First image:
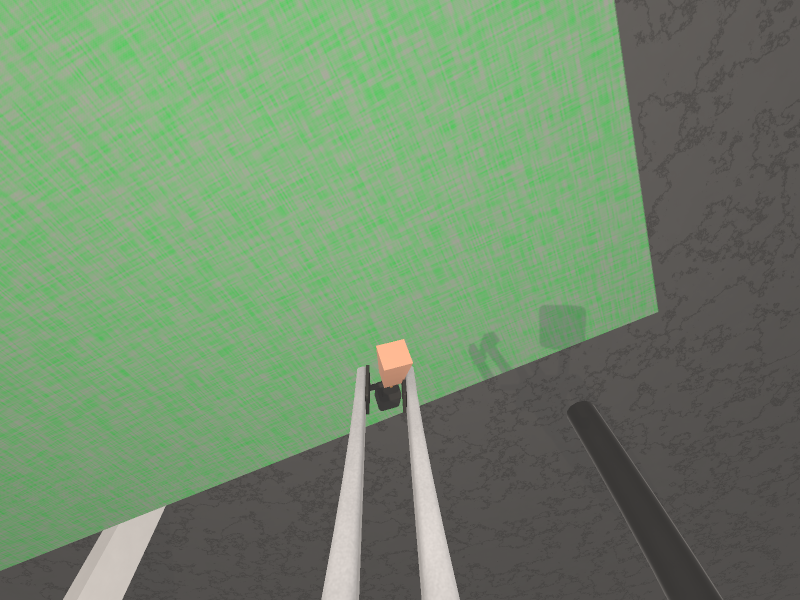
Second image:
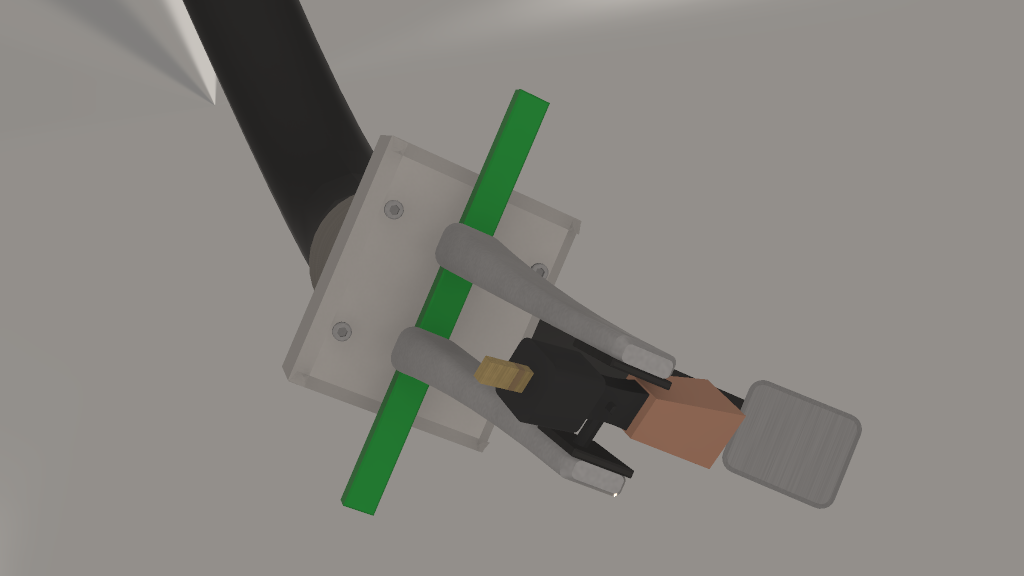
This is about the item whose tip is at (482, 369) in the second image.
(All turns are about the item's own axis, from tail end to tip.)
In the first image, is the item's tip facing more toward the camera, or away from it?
away
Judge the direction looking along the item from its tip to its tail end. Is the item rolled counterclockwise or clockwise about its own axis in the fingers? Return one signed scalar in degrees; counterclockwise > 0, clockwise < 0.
-16
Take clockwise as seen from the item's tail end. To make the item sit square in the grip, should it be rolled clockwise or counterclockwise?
clockwise
